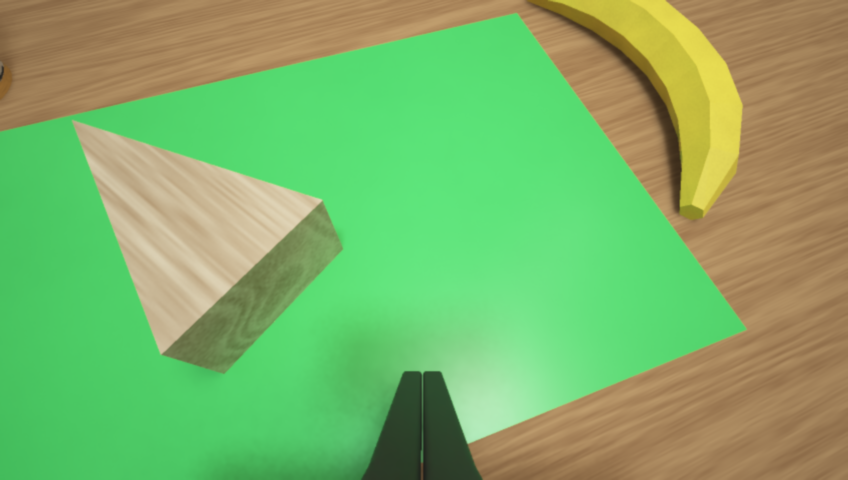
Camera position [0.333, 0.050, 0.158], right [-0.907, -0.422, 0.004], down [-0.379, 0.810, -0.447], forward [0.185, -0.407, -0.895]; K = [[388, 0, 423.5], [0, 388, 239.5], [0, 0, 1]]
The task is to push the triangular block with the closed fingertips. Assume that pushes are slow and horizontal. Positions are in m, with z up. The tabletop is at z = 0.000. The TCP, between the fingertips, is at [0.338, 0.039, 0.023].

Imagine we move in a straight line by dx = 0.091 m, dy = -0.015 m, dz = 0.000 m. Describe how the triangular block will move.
It slides along with almost no turn.

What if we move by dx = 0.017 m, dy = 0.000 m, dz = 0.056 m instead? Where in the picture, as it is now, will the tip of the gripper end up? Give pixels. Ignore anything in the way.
[345, 329]

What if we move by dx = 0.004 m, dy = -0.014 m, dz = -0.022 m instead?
[428, 360]
